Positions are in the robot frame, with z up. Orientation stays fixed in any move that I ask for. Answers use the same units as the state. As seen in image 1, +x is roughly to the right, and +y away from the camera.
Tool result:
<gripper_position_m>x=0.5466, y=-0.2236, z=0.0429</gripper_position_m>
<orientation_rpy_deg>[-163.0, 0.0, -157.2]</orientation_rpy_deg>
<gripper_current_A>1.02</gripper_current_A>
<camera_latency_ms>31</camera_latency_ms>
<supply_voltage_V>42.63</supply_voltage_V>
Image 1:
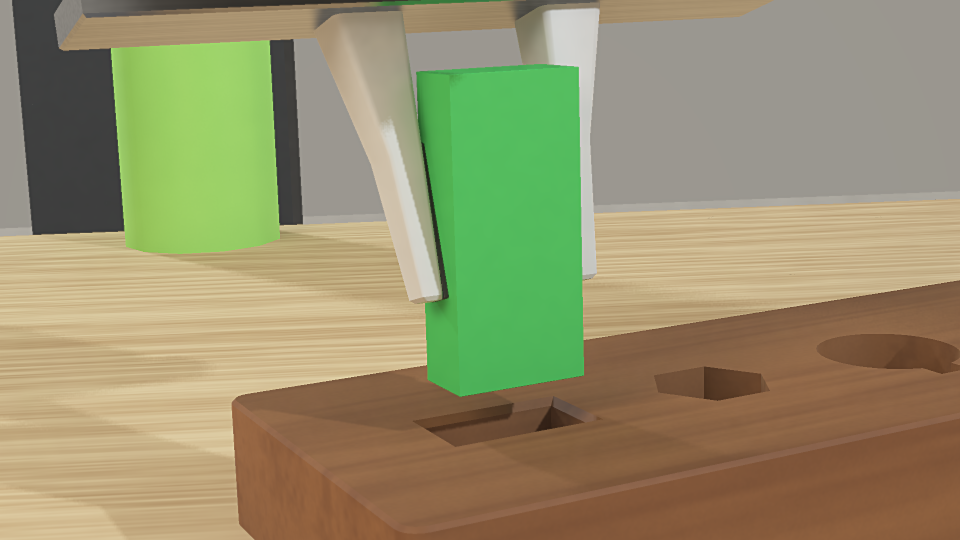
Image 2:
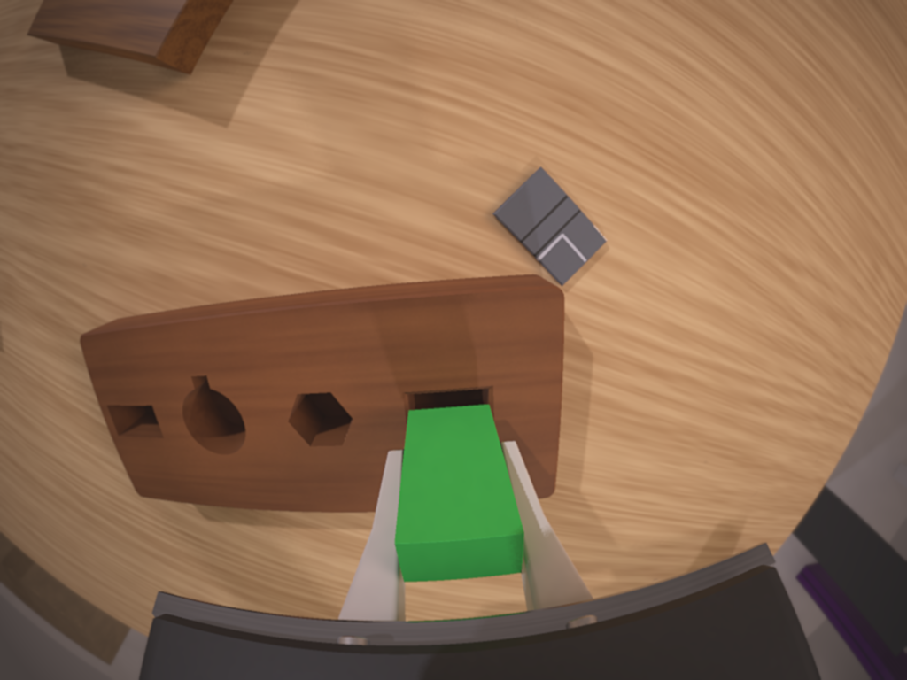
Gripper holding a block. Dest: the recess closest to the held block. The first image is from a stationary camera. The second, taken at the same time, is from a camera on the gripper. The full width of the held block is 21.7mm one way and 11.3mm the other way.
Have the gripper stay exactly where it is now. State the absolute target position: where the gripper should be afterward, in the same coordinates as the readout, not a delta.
x=0.5466, y=-0.2236, z=0.0429
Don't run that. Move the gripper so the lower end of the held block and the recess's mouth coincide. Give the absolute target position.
x=0.5466, y=-0.2238, z=0.0361
